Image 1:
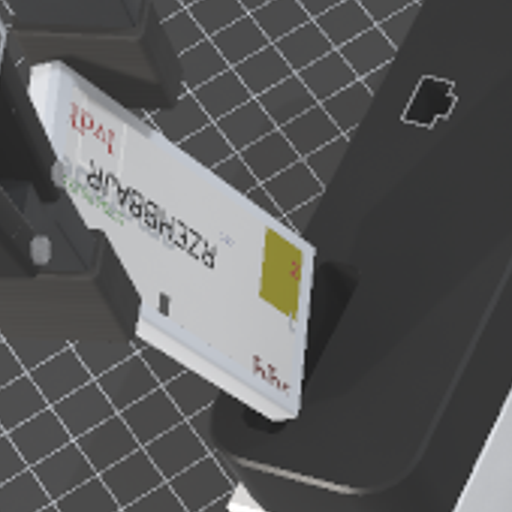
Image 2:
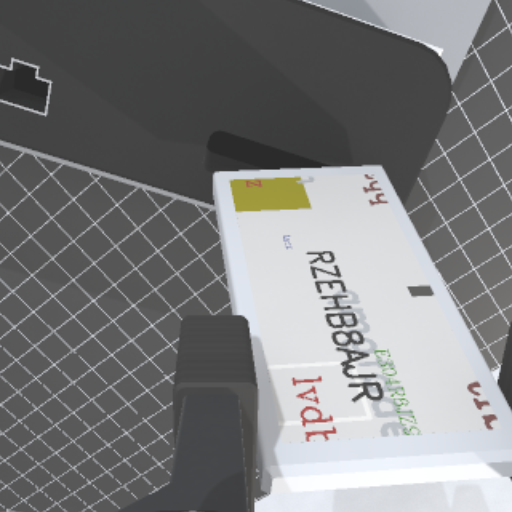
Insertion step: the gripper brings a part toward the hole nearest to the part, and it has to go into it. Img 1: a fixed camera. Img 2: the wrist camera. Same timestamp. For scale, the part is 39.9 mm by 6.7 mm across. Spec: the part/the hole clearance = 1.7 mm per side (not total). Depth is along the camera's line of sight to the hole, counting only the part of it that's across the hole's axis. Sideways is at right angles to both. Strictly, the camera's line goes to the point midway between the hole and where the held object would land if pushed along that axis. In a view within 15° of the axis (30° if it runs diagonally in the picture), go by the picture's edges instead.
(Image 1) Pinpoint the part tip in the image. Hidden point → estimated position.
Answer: (296, 335)
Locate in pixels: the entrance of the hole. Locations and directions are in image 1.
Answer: (302, 345)
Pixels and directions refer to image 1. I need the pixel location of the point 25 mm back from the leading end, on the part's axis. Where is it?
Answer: (223, 285)
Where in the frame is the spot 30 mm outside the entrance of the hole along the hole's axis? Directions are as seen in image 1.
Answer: (254, 268)
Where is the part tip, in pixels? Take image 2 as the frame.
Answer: (296, 178)
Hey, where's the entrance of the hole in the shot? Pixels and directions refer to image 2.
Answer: (290, 175)
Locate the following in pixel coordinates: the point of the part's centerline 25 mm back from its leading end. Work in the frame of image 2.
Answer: (317, 241)
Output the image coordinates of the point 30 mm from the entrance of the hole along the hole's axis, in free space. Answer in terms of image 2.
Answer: (302, 213)
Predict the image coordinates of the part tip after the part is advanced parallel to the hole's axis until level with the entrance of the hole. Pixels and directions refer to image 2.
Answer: (294, 172)
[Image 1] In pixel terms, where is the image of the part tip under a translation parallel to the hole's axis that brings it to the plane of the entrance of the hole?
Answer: (305, 349)
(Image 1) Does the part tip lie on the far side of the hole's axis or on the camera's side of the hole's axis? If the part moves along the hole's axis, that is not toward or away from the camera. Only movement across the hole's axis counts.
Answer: Camera's side
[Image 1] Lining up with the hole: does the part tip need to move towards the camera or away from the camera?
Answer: Away
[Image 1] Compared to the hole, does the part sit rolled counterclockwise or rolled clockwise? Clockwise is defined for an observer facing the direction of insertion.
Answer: Counterclockwise
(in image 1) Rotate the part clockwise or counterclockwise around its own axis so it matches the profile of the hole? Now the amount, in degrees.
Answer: 16.8 degrees clockwise
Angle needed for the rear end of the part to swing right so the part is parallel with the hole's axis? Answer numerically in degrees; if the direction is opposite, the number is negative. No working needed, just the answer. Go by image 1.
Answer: 16.6
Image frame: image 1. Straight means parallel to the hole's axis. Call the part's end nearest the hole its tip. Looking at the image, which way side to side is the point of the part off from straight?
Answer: Right
